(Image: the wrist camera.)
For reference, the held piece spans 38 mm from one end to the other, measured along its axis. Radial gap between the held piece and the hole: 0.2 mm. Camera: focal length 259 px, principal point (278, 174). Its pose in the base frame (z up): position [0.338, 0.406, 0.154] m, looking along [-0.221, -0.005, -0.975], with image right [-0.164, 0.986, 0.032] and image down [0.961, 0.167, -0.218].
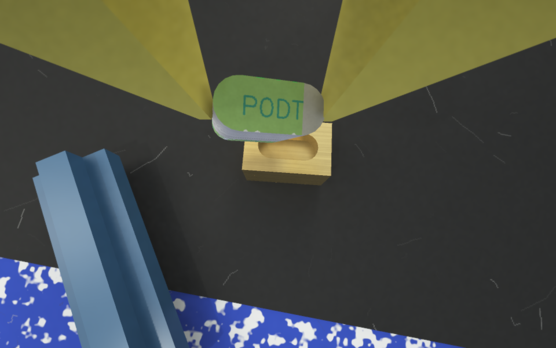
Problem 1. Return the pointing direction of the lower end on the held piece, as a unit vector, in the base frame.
[-0.23, -0.27, -0.93]

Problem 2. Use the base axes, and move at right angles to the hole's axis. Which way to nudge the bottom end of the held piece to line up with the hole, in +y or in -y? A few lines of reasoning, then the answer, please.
Move right ≈ 17.3 mm, along [-0.16, 0.99, 0.00]
Move away from the camera ≈ 0.5 mm, along [-0.99, -0.16, 0.00]
y: 17.3 × 0.99 + 0.5 × -0.16 = 17.0 mm
Final answer: +y

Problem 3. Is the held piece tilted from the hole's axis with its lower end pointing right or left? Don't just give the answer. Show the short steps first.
Lower end at (250, 124)
30 mm back along its center line: (265, 111)
If it were straight, that would be at (243, 82)
The difference has a component of 23.0 px right
At about 3.37 px/mm, that's 23.0 / 3.37 = 6.8 mm
Its back end leans asin(6.8 / 30) = 13° that way, so its lower end points left
Final answer: Left

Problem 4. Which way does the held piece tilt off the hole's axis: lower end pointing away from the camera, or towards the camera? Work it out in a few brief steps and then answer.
Lower end at (250, 124)
30 mm back along its center line: (265, 111)
If it were straight, that would be at (243, 82)
The difference has a component of 25.1 px towards the camera
At about 3.07 px/mm, that's 25.1 / 3.07 = 8.2 mm
Its back end leans asin(8.2 / 30) = 16° that way, so its lower end points away from the camera
Final answer: Away

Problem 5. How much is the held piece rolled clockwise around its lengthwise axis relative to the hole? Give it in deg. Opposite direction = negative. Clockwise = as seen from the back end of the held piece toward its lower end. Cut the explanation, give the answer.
-4
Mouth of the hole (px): (288, 145)
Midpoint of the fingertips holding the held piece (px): (266, 112)
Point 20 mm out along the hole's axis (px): (291, 131)
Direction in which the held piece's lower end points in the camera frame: [-0.26, -0.06, 0.96]
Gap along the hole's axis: 27.9 mm
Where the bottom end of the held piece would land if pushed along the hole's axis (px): (254, 146)
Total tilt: 21°
